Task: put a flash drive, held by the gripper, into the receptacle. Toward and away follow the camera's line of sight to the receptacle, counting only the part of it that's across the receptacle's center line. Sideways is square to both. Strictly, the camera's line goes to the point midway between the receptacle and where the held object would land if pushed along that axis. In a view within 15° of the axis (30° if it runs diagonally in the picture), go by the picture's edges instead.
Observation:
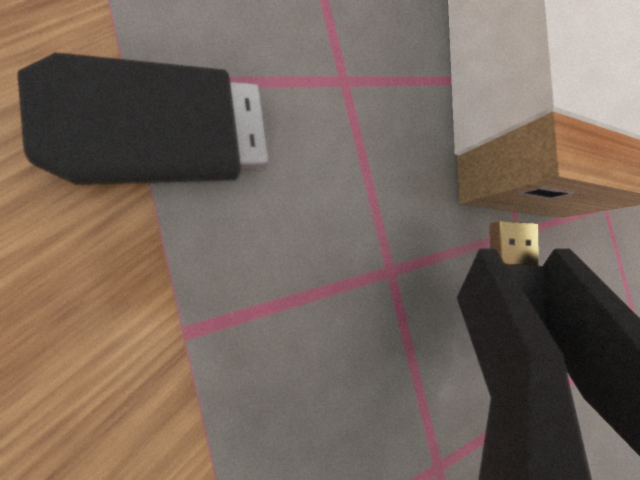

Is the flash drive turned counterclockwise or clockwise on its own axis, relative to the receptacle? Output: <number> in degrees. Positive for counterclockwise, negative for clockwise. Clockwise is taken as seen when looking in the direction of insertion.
11
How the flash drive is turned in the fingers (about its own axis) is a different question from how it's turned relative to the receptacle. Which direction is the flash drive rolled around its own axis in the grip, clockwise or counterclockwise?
clockwise
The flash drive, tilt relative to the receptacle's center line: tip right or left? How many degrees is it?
right, 2°
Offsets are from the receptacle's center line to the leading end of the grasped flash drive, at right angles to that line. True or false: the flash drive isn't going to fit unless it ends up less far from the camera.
False
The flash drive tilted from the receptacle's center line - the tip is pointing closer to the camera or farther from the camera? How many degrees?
closer, 2°
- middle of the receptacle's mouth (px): x=546, y=193
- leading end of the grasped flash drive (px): x=513, y=222
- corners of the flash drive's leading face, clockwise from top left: x=489, y=222, x=500, y=220, x=538, y=223, x=525, y=225
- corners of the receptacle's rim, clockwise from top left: x=522, y=192, x=541, y=188, x=570, y=193, x=551, y=197
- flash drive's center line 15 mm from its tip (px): x=514, y=275
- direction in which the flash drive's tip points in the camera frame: [0.03, -1.00, 0.08]
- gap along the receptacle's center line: 0.0091 m
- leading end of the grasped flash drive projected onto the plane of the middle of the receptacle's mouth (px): x=511, y=192
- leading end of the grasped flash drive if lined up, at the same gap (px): x=548, y=223
